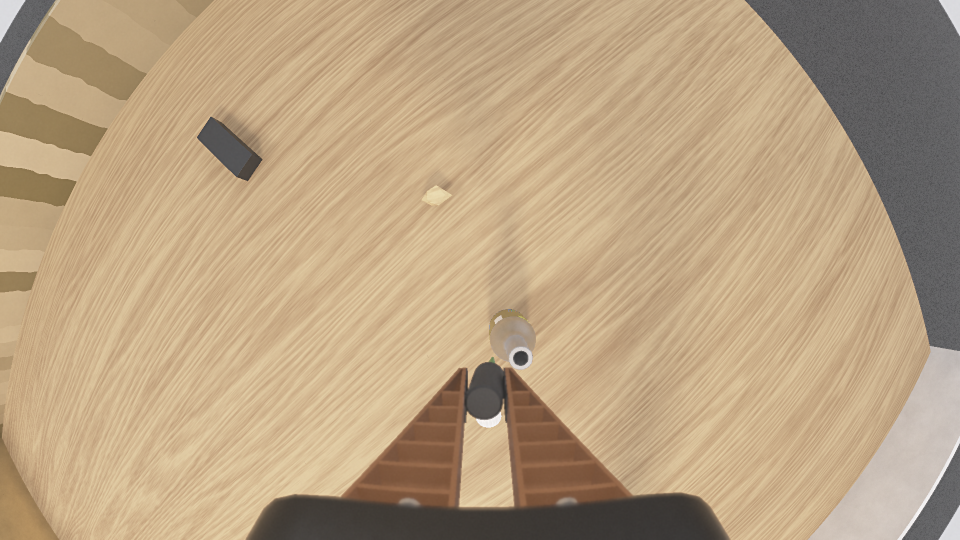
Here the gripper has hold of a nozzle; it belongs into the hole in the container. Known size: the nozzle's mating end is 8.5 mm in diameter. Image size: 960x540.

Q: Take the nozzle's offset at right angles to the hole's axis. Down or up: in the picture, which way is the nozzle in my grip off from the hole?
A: up

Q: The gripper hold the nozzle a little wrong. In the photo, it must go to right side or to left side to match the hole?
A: Right side

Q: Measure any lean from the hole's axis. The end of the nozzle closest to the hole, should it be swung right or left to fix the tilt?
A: It should be swung left.

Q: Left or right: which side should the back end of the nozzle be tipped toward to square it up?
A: Right
